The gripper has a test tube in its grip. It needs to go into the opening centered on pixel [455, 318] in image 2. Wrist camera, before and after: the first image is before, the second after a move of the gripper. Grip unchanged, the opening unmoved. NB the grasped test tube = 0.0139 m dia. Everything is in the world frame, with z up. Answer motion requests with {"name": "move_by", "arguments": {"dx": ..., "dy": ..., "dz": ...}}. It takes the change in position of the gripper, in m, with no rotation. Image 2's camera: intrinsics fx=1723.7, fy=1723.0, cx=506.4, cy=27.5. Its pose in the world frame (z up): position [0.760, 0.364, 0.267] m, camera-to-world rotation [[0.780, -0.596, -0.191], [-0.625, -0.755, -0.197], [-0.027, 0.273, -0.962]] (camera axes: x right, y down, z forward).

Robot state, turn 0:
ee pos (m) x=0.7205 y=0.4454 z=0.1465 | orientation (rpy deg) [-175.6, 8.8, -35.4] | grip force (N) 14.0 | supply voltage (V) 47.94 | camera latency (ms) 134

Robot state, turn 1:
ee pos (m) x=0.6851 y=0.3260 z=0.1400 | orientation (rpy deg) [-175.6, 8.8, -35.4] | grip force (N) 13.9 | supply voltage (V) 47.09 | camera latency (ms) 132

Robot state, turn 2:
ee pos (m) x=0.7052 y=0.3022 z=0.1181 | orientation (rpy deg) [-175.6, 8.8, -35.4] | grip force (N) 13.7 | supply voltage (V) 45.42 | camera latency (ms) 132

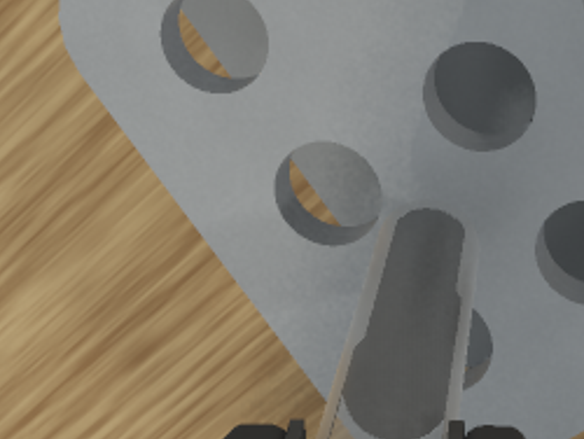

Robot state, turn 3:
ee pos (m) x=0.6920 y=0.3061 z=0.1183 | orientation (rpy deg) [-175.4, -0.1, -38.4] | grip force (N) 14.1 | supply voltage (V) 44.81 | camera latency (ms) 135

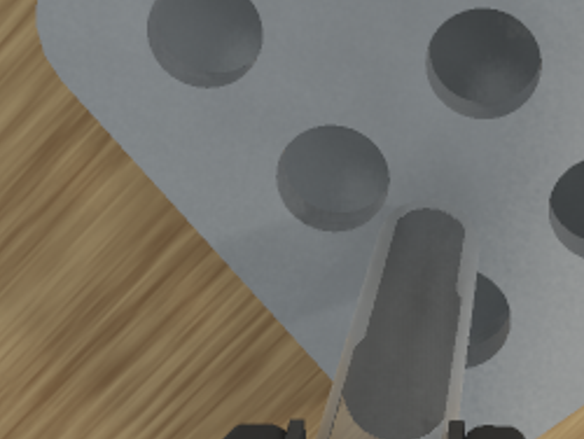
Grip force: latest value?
14.1 N
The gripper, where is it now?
x=0.6920 y=0.3061 z=0.1183
